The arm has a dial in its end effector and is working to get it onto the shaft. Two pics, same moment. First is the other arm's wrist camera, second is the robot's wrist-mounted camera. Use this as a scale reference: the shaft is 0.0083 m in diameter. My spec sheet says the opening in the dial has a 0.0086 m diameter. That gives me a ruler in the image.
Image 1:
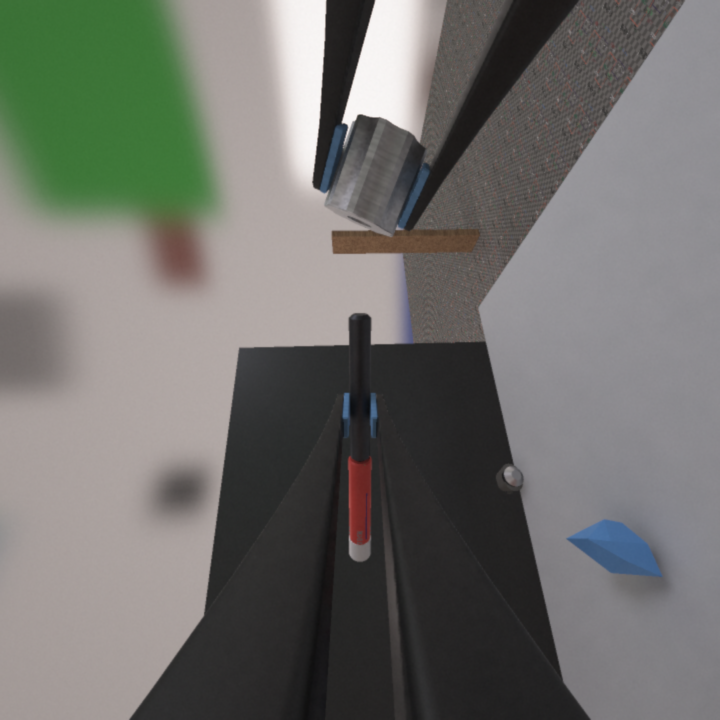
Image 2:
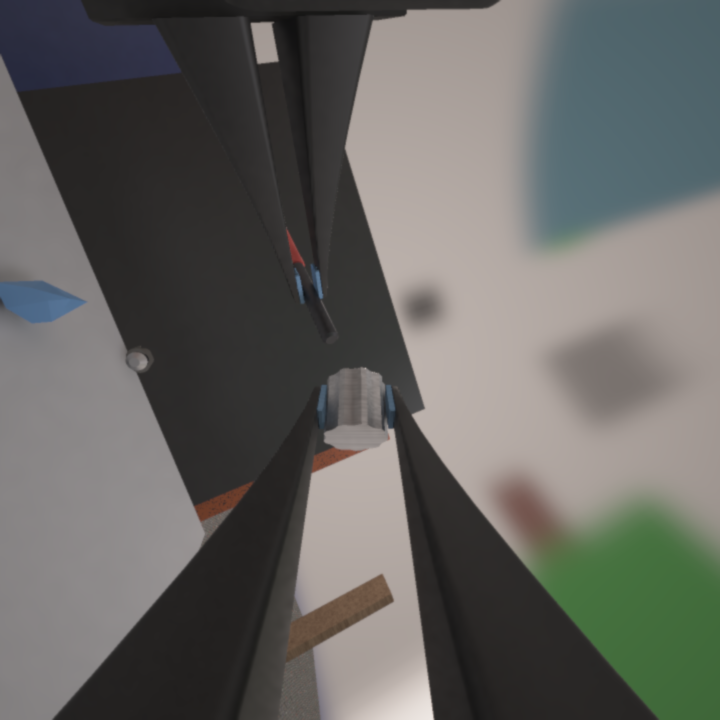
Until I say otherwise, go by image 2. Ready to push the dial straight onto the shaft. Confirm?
Not yet. Tilt the dial's back end 22° right and 6° away from the camera, pivoting on its leading end. Move the dial 1 mm left and 4 mm away from the camera. Then slide it straight on.
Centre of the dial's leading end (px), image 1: (359, 221)
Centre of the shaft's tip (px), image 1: (360, 314)
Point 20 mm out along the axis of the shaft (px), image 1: (360, 255)
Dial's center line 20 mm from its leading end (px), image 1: (384, 154)
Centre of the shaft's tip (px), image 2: (331, 340)
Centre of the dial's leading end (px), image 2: (355, 383)
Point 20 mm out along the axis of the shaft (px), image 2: (346, 371)
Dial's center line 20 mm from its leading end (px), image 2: (355, 428)
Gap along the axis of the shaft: 30 mm
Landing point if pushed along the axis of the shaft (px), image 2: (331, 333)
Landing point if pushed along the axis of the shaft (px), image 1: (359, 316)
